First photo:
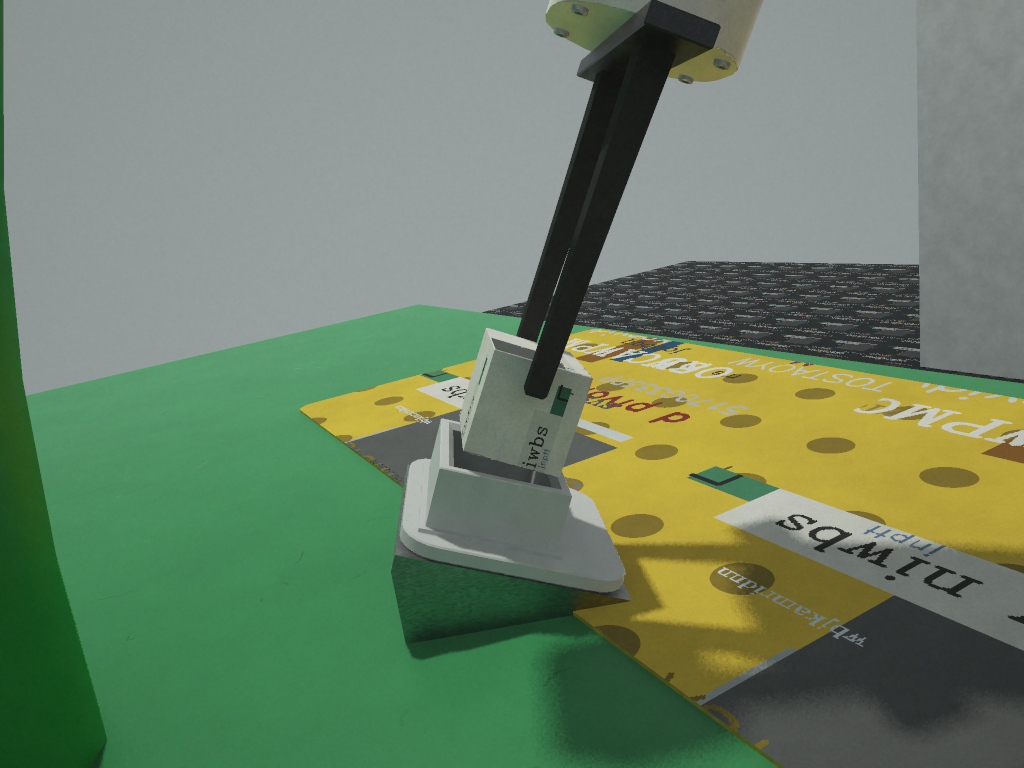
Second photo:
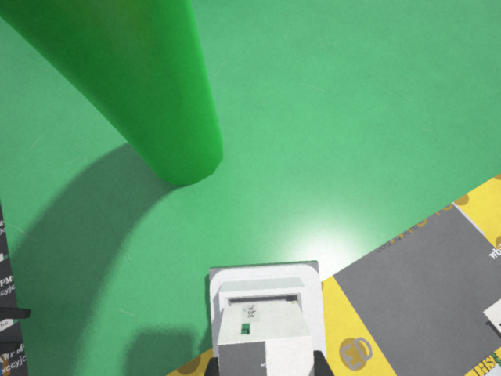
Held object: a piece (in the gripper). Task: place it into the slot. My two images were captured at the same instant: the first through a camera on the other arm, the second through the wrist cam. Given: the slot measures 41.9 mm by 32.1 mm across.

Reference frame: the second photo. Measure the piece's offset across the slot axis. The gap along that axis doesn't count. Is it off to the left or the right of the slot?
left
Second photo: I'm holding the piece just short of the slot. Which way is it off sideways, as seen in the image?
Left.
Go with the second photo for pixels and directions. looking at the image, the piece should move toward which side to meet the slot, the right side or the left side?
the right side
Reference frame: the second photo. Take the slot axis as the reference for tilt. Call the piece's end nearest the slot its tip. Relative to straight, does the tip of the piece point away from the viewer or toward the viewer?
toward
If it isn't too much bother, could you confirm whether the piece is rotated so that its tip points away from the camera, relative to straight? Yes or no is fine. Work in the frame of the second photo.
No
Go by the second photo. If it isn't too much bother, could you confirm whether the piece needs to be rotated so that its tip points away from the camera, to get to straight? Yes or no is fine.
Yes
